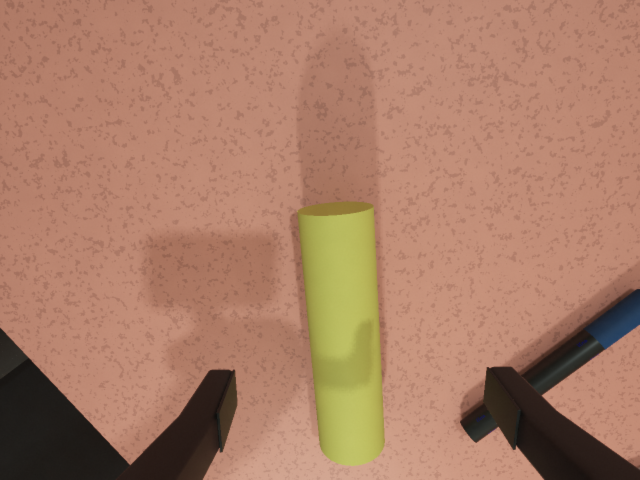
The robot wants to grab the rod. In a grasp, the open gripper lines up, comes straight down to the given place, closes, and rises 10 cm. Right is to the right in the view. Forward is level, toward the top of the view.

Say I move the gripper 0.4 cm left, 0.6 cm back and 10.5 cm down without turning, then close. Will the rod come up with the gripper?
No.

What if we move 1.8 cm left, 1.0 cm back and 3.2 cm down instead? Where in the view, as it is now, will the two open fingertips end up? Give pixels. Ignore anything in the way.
(205, 357) and (394, 355)

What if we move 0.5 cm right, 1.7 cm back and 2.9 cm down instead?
(271, 378) and (461, 376)

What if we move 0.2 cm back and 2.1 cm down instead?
(250, 354) and (457, 351)

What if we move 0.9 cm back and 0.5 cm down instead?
(242, 401) and (473, 399)
